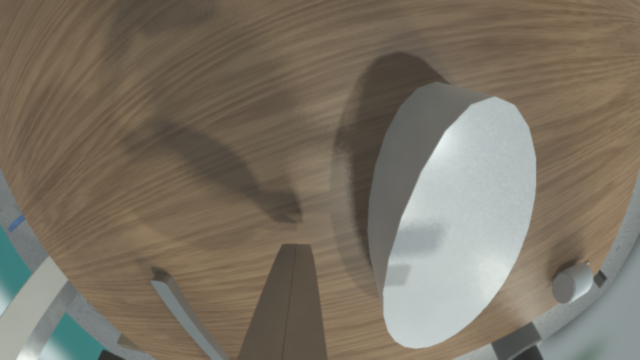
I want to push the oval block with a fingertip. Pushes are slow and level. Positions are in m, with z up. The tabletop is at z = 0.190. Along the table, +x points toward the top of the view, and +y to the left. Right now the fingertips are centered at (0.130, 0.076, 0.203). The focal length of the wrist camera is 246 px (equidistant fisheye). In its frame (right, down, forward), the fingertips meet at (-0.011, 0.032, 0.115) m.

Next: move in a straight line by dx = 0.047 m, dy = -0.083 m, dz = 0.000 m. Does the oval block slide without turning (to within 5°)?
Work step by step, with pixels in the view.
The push goes from (296, 247) to (480, 157).
In the view, it goes mostly right.
The center of mass is at (442, 245). Projected to the push's height, it's at (437, 236).
The push's line passes above the center of mass.
Pushing right, above the center of mass, turns it clockwise.
Answer: No

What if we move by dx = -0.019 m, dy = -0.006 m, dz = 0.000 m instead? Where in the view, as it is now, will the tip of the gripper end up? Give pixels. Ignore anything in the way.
(309, 273)
